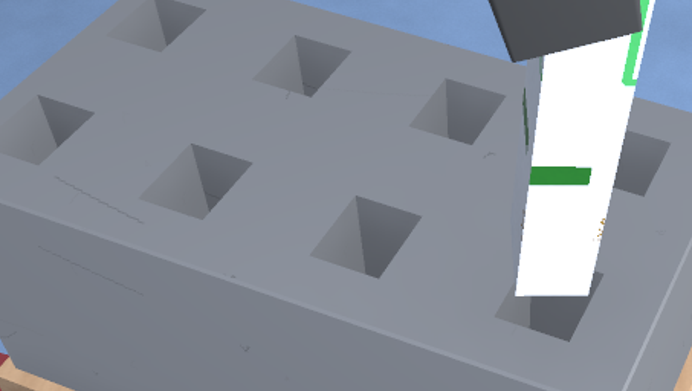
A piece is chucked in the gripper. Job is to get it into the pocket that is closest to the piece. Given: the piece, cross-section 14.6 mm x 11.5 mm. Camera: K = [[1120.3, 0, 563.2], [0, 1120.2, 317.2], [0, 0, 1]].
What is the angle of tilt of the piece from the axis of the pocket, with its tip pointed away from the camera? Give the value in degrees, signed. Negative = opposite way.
+9
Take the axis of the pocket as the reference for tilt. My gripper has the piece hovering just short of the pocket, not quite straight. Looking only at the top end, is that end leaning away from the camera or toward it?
Toward the camera.
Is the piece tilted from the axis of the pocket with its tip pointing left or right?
Left
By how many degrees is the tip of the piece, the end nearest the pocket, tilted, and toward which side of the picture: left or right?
4° to the left
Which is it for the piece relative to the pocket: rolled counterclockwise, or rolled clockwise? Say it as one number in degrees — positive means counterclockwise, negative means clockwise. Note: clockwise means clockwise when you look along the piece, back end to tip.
+27
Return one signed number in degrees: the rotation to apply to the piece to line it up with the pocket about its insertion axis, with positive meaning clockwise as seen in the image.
27
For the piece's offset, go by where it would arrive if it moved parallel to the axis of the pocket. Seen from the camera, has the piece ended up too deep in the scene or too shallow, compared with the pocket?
Too shallow
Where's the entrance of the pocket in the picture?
(550, 295)
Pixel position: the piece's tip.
(548, 258)
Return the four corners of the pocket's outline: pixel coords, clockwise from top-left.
(532, 251), (604, 273), (569, 342), (493, 316)
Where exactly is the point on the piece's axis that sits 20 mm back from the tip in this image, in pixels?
(560, 180)
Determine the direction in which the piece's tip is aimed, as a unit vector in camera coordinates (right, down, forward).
[-0.10, 0.52, 0.85]
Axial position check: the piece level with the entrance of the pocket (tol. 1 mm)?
No
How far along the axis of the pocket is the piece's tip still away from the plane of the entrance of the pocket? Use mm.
11.4 mm
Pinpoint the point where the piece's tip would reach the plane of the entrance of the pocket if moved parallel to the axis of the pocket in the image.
(545, 305)
